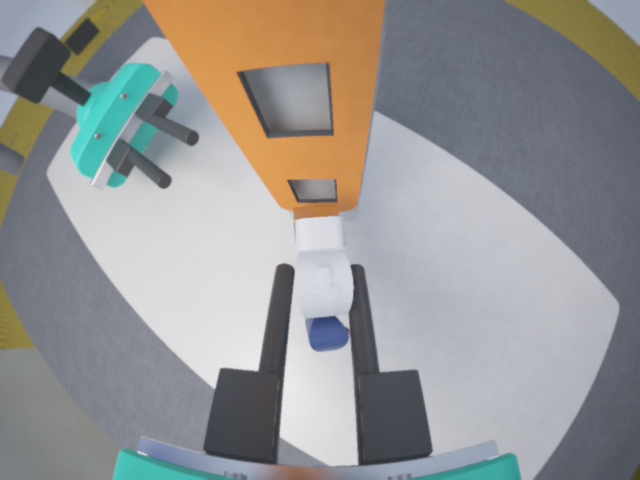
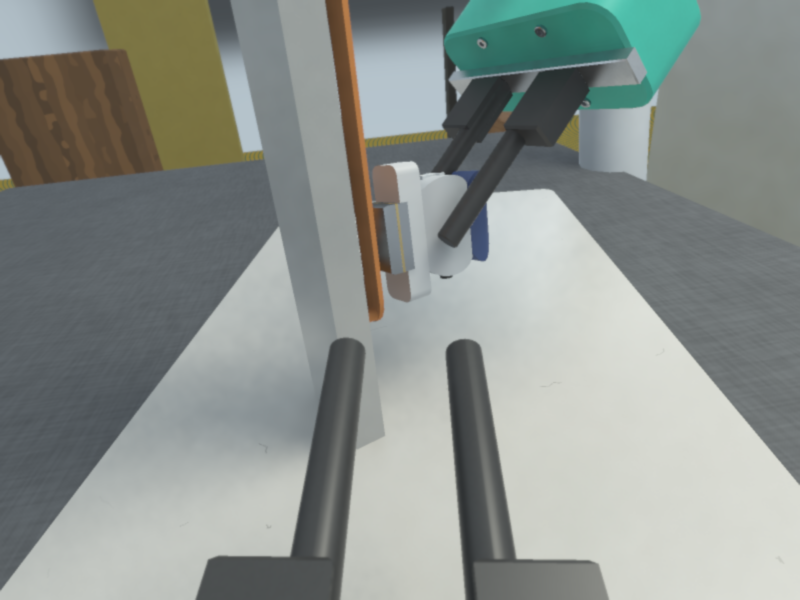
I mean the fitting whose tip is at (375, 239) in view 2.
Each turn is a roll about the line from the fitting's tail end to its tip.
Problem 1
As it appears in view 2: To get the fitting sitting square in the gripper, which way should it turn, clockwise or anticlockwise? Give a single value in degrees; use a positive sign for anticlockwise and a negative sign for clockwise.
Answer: -5

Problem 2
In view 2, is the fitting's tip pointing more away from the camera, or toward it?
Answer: Toward
